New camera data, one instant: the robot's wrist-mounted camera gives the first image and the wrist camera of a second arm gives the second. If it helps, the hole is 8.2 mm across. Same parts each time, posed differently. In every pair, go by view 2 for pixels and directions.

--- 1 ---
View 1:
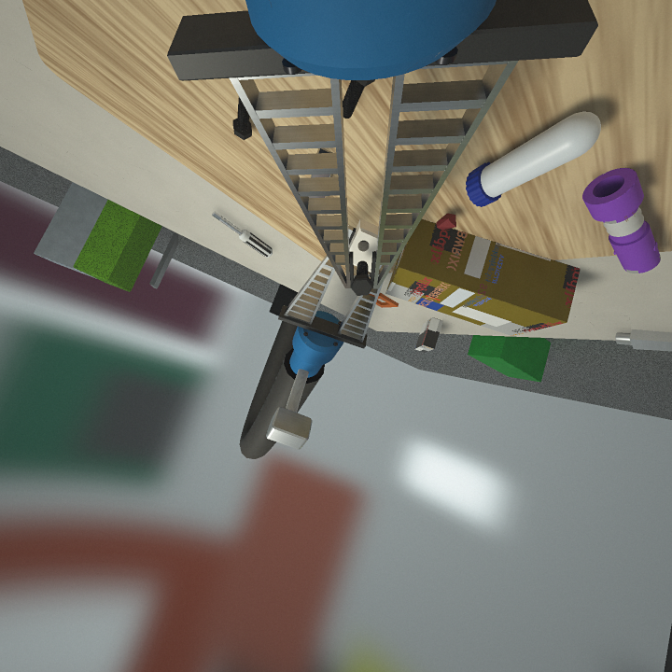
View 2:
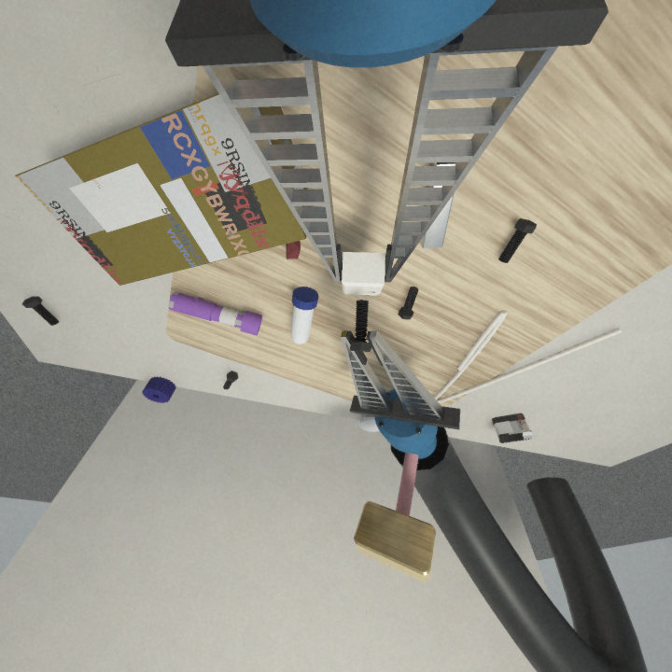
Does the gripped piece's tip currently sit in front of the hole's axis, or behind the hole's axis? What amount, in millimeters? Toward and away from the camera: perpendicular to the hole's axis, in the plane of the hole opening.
In front, 10.7 mm
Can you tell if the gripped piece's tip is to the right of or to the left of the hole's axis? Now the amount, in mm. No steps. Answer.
Left, 3.9 mm
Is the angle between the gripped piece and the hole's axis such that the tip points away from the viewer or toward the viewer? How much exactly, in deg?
0°

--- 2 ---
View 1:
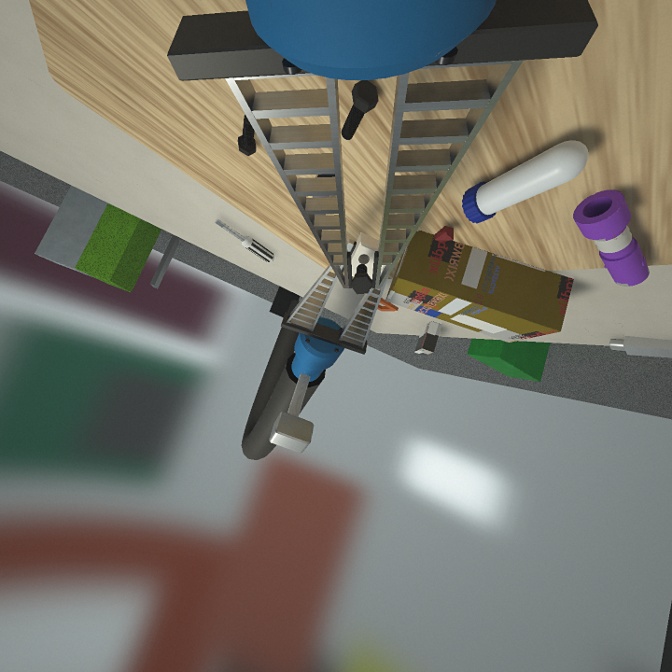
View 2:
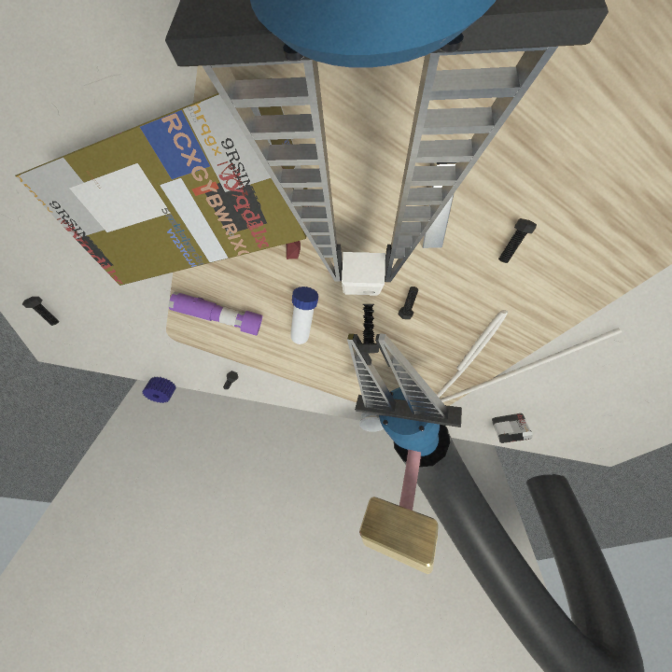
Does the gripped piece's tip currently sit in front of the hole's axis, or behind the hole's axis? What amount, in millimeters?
In front, 3.9 mm
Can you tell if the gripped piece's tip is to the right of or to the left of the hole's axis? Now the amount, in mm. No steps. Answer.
Left, 0.1 mm
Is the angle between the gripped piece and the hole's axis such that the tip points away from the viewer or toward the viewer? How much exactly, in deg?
Toward, 8°

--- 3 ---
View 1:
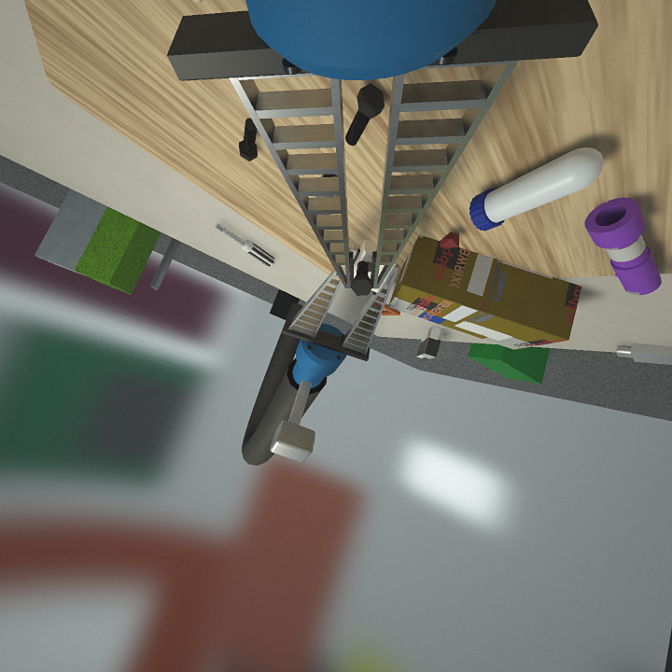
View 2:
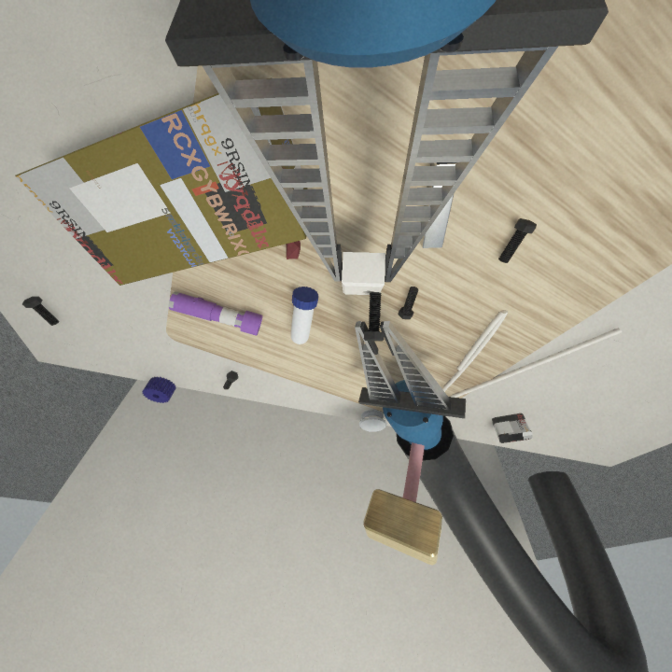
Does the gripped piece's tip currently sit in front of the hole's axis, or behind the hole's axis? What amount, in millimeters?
In front, 0.1 mm
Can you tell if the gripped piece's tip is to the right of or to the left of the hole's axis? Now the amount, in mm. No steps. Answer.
Right, 4.2 mm
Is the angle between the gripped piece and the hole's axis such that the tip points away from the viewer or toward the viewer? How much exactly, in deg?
0°

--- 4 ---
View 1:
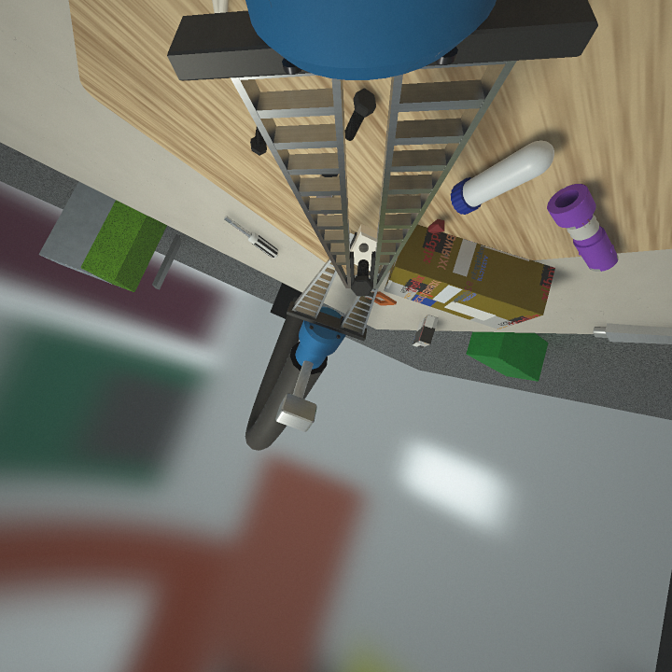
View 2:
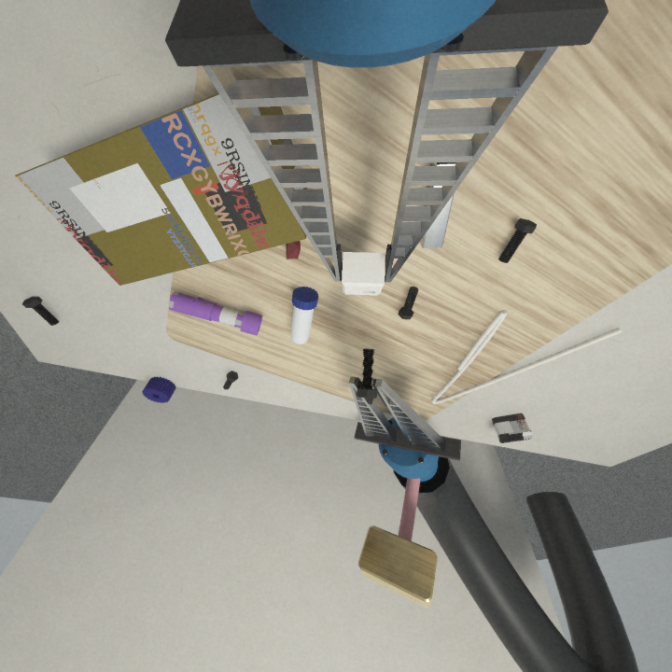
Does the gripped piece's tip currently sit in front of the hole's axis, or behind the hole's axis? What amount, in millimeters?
Behind, 3.2 mm
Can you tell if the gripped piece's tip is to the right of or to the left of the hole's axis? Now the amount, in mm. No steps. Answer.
Right, 1.4 mm
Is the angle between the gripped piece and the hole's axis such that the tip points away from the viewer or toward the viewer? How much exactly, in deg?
Away, 4°

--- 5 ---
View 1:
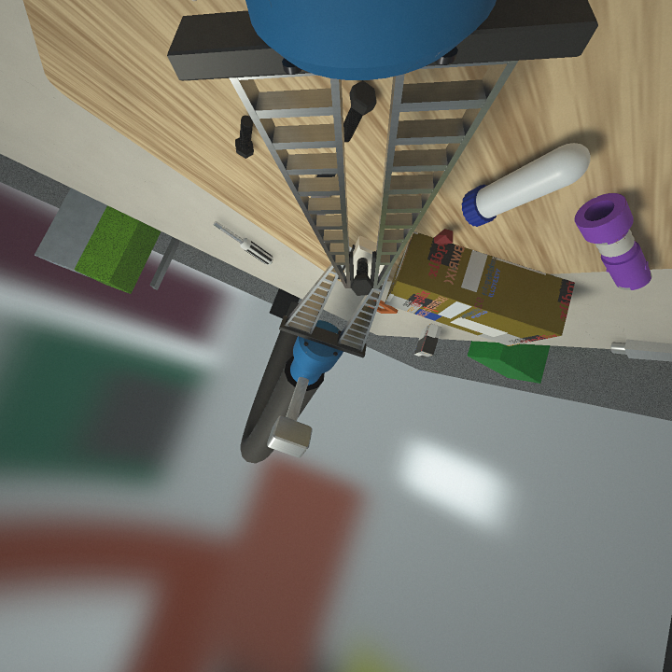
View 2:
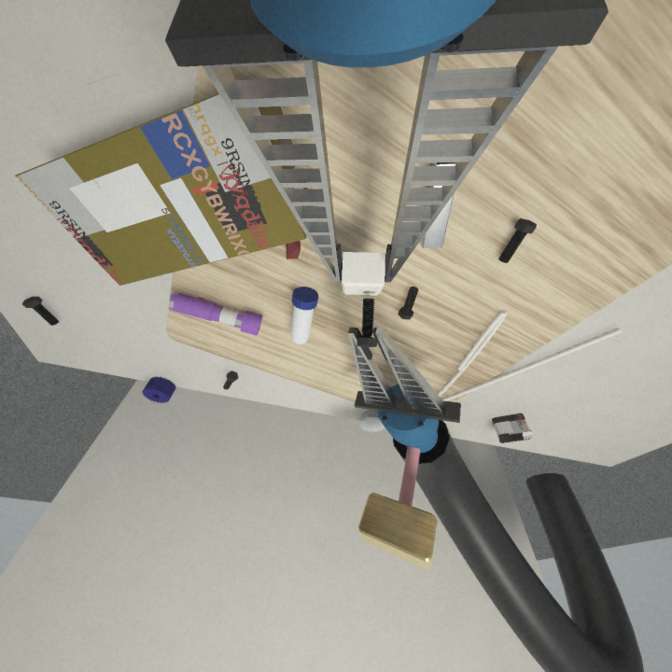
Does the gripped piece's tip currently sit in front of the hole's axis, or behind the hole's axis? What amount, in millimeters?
0.0 mm
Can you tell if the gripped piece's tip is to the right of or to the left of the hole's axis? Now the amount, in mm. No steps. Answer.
0.0 mm
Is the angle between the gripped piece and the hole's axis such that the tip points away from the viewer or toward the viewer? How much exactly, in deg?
0°

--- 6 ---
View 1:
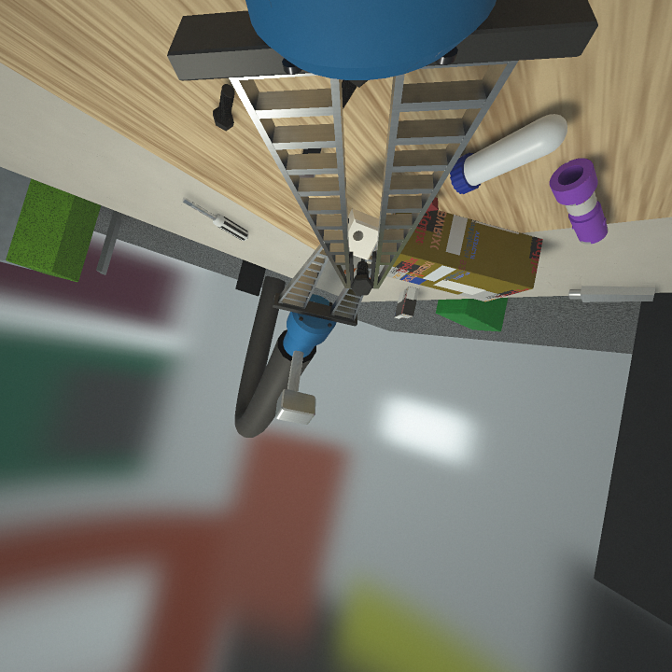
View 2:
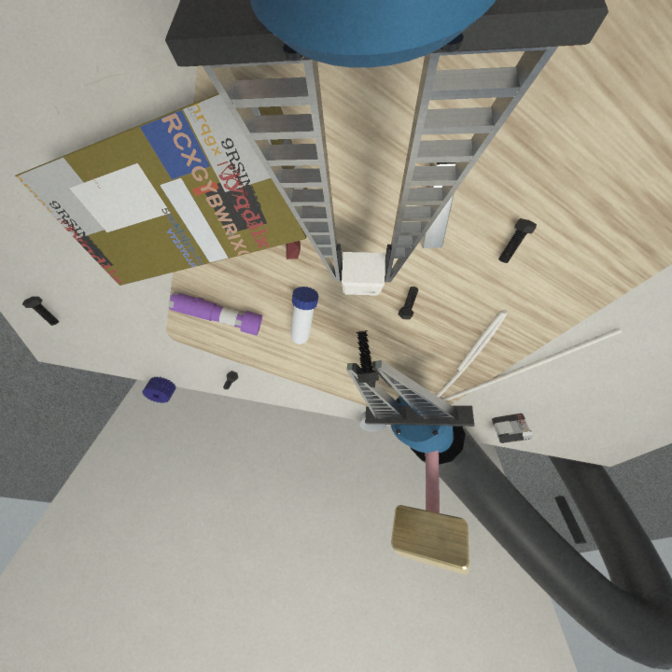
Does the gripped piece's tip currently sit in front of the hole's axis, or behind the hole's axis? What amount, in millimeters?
In front, 8.5 mm
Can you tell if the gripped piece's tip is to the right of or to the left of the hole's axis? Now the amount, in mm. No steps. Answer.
Left, 3.5 mm
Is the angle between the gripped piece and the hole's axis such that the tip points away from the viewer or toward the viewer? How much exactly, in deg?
Toward, 3°
